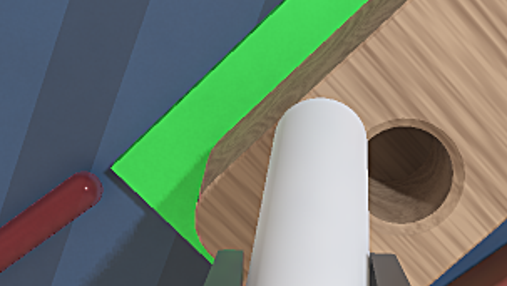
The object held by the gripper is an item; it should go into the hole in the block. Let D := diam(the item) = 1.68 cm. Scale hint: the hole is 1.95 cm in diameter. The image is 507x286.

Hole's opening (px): (403, 178)
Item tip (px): (320, 142)
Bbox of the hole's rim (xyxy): [353, 128, 454, 226]
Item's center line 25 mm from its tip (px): (315, 198)
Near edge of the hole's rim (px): (392, 130)
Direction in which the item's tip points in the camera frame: [0.00, -0.45, 0.89]
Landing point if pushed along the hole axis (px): (319, 133)
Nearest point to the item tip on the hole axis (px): (407, 189)
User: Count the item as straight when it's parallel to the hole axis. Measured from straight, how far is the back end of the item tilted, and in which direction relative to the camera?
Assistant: 5°, away from the camera
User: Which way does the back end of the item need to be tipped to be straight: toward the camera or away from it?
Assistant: The back end needs to be tipped toward the camera.
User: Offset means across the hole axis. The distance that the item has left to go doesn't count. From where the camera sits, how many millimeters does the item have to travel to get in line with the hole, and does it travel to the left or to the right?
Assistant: 13.3 mm, to the right
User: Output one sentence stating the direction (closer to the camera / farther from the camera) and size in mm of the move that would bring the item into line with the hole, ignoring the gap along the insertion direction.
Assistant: Move it 12.7 mm farther from the camera.
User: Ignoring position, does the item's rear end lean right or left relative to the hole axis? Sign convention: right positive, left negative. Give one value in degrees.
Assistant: -5
